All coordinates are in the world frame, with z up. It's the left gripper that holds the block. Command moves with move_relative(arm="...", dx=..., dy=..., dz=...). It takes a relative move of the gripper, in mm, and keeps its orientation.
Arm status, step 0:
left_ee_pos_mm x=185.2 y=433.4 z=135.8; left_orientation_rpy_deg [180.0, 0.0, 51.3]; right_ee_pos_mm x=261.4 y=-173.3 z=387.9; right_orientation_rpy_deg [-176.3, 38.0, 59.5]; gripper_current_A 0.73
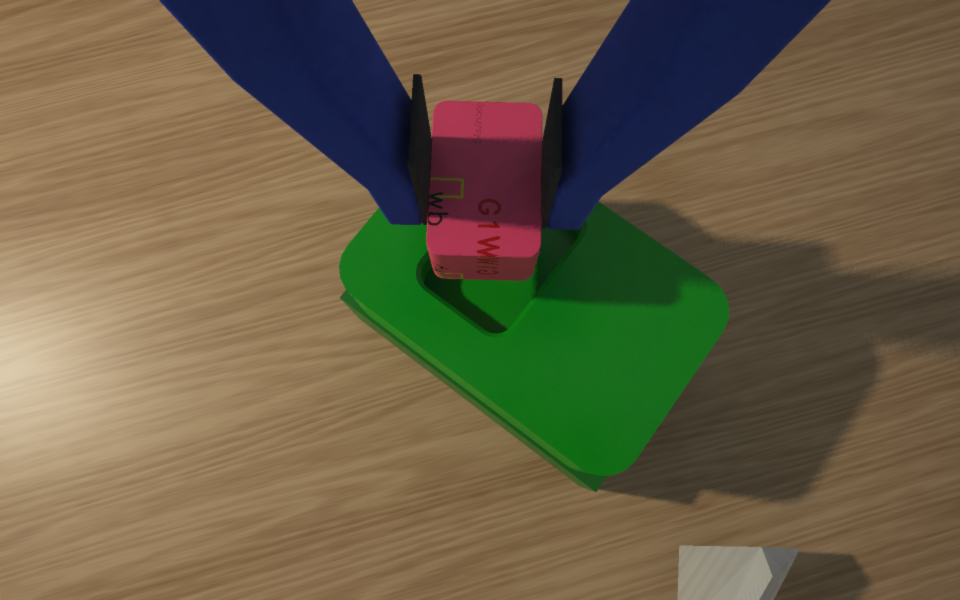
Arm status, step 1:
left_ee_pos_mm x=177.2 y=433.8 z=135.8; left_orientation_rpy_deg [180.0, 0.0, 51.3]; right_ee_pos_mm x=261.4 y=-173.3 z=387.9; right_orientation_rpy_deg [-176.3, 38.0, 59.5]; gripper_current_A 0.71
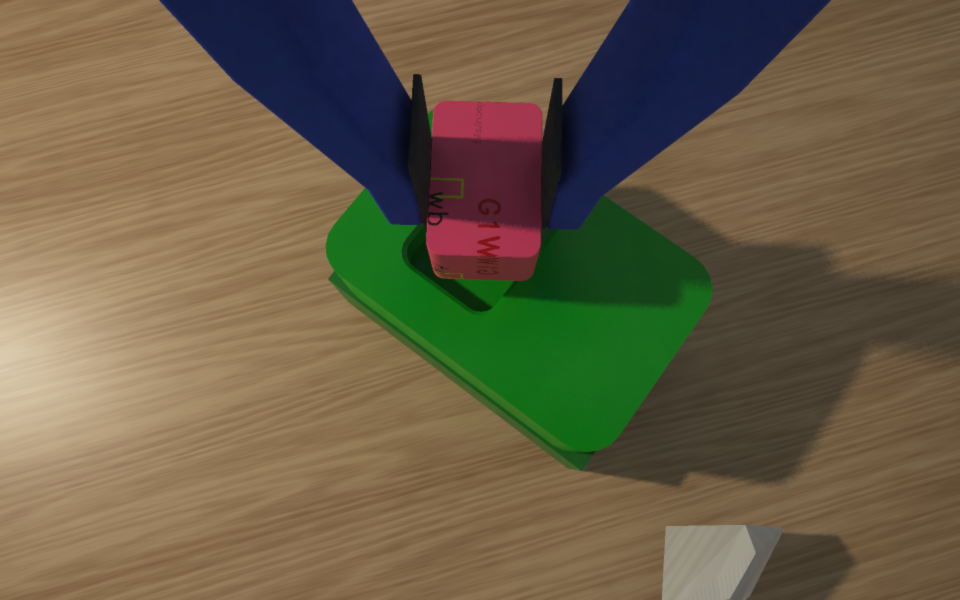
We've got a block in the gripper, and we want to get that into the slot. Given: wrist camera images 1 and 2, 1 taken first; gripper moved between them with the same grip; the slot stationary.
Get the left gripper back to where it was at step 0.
move_relative(arm="left", dx=8.0, dy=-0.4, dz=0.0)

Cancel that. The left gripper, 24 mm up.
move_relative(arm="left", dx=0.0, dy=0.0, dz=24.0)
